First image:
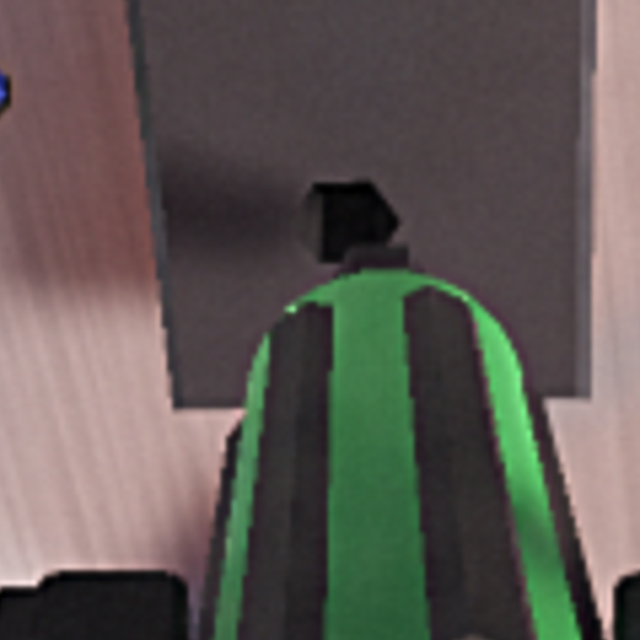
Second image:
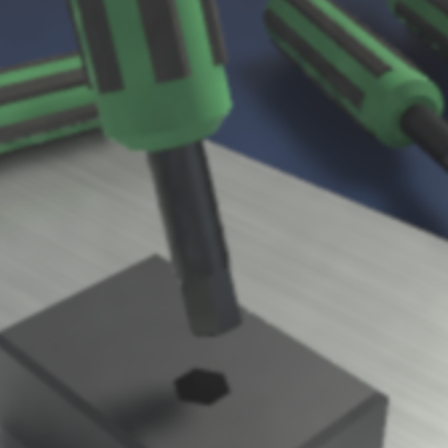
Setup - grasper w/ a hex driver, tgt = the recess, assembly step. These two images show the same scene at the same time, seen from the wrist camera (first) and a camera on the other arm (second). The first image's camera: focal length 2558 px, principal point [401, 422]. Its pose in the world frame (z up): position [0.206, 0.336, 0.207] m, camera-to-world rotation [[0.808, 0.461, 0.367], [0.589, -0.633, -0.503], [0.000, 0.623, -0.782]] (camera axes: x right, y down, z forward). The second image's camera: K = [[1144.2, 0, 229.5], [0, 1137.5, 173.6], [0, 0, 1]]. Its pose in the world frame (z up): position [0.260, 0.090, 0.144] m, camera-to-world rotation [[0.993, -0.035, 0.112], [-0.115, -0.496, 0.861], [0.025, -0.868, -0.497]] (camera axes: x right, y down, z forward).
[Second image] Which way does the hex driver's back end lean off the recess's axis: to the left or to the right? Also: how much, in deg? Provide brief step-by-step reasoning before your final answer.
Tip at [216, 327]
50 mm back along its center line: [144, 18]
If it were straight, that would be at [223, 36]
The difference has a component of 82.3 px to the left
At about 7.02 px/mm, that's 82.3 / 7.02 = 11.7 mm
Its back end leans asin(11.7 / 50) = 14° that way, so its tip points to the right
Final answer: Left, 14 degrees

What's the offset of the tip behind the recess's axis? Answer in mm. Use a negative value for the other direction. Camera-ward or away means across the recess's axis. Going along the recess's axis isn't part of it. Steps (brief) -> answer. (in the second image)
The second image: tip at [216, 327], recess at [202, 386]
The first image: tip at [380, 289], recess at [345, 223]
Let g be the gap along the axis, d the offset away from the second image's camera, and s the offset to the right in the second image
s ≈ 2.1 mm
In the second image it looks 9.2 mm out along the axis: 0.76 g + 0.65 d = 9.2
In the first image it looks 5.4 mm out along the axis: 0.56 g - 0.63 d + 0.54 s = 5.4
Solving: g = 10.2 mm, d = 2.3 mm
Final answer: 2.3

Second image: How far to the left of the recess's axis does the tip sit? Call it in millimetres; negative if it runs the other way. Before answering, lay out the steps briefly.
Tip at [216, 327], recess at [202, 386]
Gap along the axis ≈ 10.2 mm
Pushed straight in, it lands at [215, 377]
Its miss has a component of 13.1 px to the right
Scale that way ≈ 6.19 px/mm
Offset = 13.1 / 6.19 = 2.1 mm
Final answer: -2.1

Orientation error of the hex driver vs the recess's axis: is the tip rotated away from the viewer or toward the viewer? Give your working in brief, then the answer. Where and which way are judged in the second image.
If it were straight, the hex driver would be seen about 53° from end-on
It's seen about 70° from end-on
Its back end leans 70 - 53 = 17° away from the viewer, so its tip points toward the viewer
Final answer: Toward
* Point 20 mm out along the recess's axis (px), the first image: [340, 362]
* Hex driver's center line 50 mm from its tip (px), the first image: [389, 474]
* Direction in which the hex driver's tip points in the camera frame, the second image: [0.21, 0.95, 0.22]
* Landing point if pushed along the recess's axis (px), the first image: [381, 220]
